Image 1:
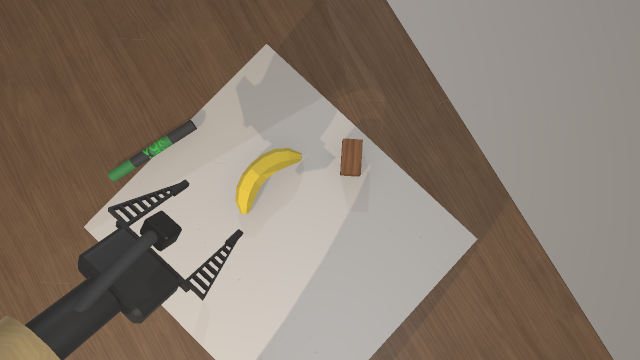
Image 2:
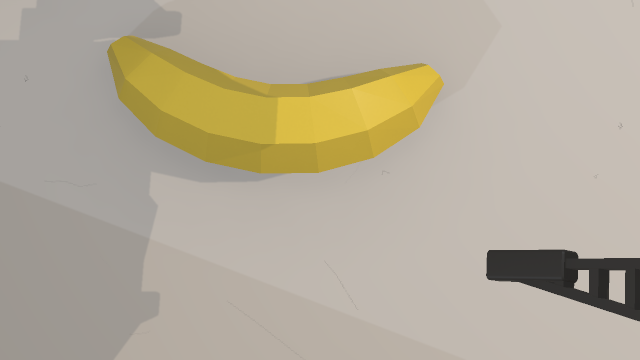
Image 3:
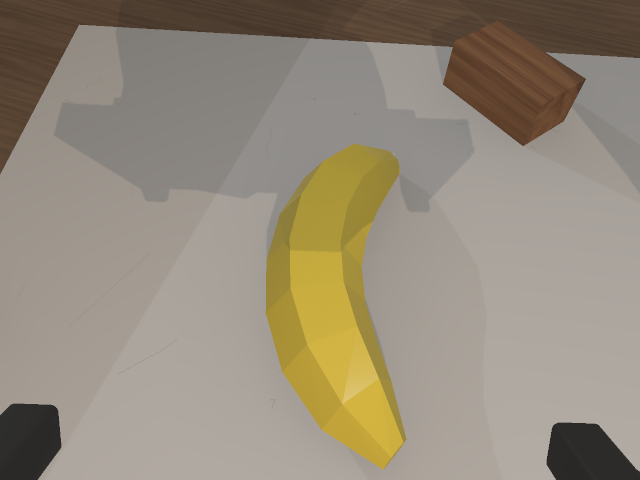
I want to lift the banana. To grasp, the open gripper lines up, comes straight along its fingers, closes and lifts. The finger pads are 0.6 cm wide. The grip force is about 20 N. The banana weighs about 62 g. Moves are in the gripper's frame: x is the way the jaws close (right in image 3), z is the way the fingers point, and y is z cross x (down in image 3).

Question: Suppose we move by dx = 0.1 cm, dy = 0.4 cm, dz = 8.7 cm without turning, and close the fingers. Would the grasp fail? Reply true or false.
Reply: false

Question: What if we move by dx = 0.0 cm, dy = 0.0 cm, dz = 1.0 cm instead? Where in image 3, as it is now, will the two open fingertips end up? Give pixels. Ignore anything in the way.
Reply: (84, 396) and (527, 412)
